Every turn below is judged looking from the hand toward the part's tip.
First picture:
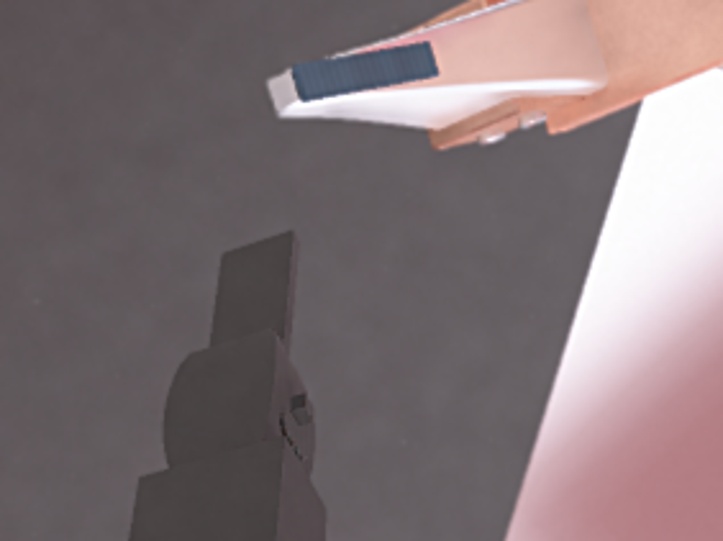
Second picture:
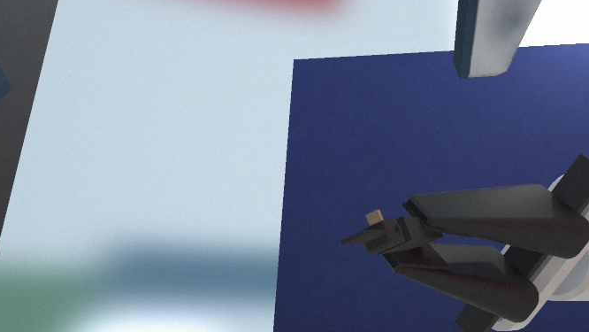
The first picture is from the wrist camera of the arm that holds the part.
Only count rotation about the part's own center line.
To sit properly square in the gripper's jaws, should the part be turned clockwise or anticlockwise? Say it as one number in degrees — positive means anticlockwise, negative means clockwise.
-28.9
